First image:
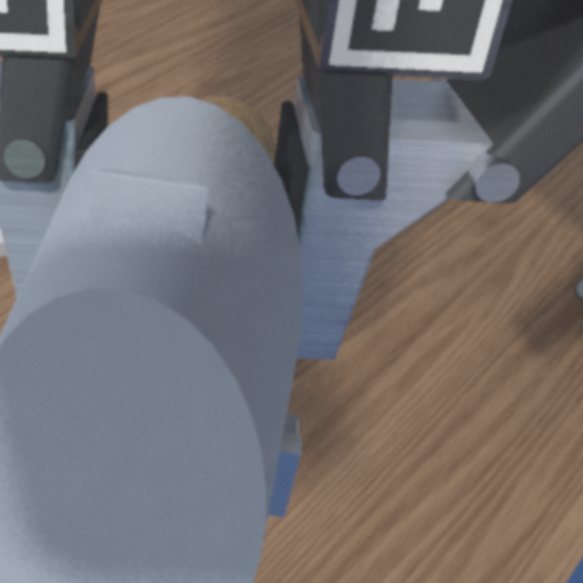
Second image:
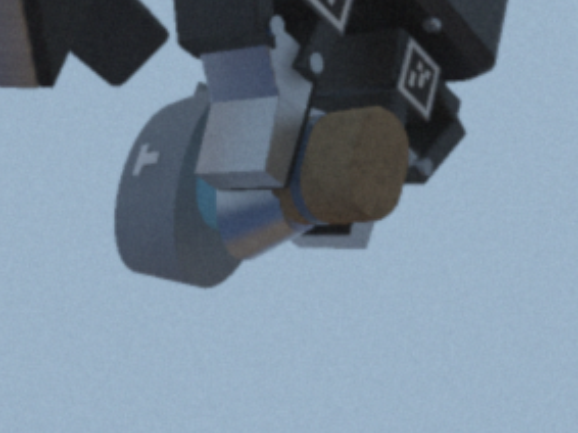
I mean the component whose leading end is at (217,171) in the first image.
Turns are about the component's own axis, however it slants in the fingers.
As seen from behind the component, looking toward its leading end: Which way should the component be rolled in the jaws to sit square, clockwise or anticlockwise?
anticlockwise
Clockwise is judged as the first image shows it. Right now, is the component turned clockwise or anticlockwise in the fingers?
clockwise
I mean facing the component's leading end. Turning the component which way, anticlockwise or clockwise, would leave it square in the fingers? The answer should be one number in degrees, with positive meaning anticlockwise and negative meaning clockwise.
-2.7
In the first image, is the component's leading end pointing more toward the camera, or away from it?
away
